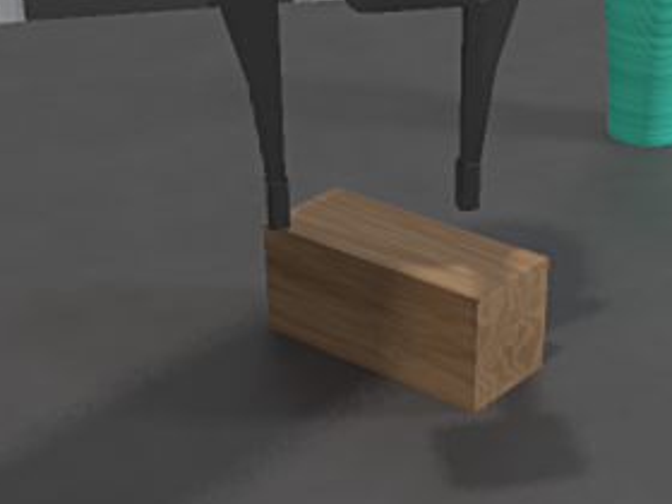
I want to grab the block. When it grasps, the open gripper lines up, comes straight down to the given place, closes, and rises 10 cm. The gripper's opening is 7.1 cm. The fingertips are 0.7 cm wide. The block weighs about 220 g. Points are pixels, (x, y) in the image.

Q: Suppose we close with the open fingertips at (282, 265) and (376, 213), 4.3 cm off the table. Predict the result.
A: It's held firmly, and lifts cleanly.
